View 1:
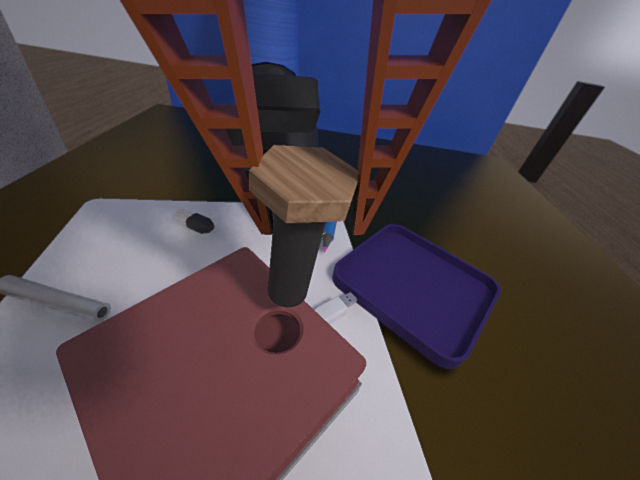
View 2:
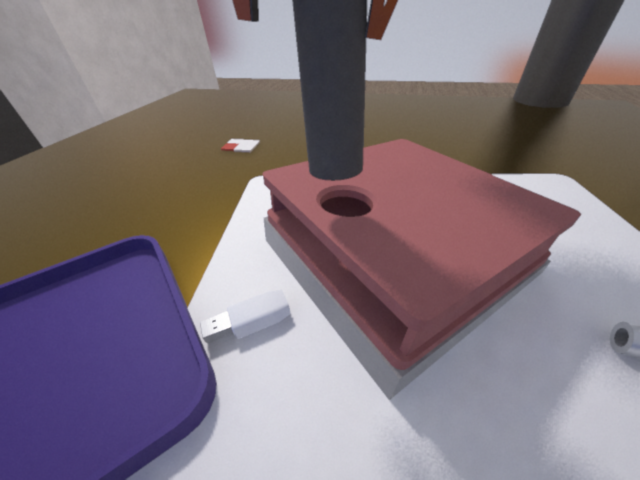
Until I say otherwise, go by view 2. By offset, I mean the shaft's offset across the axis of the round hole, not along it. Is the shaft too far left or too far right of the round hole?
left

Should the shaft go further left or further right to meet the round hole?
right

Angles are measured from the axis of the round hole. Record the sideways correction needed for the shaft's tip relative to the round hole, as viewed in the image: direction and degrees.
Left, 6°

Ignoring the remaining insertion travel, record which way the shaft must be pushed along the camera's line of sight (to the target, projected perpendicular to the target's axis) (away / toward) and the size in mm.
Away, 11 mm
